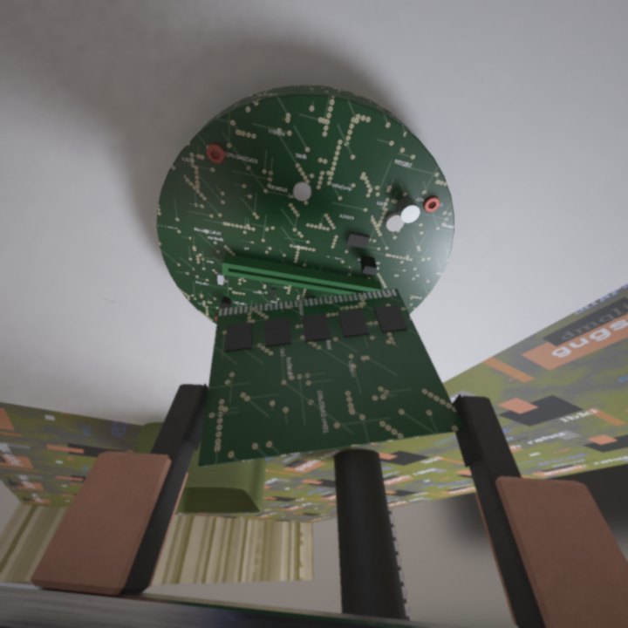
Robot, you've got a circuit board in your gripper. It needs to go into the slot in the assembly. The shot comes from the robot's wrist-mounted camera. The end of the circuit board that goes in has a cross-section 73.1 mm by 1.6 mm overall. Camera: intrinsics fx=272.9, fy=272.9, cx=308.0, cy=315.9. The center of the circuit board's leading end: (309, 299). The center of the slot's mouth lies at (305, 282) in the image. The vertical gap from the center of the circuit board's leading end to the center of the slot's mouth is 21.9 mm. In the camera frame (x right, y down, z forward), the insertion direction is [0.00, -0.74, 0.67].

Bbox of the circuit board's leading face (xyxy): [222, 288, 393, 310]
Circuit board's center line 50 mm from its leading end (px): (329, 422)
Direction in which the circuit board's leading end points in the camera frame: [-0.12, -0.75, 0.65]
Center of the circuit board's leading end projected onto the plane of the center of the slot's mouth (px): (308, 266)
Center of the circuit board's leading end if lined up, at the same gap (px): (304, 315)
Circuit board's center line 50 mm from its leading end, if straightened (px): (310, 422)
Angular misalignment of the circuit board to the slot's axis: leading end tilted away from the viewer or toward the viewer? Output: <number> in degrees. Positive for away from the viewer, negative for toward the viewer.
-1.5
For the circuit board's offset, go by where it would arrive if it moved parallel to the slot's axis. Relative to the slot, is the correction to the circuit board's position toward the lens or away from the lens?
Away from the lens
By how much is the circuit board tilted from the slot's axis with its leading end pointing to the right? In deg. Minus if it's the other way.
-6.5
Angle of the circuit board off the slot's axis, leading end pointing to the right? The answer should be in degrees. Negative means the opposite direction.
-6.5
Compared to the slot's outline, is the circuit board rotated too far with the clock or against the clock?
against
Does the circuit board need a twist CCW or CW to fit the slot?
It needs a 14.9° twist CW.
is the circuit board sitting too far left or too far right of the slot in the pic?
too far right
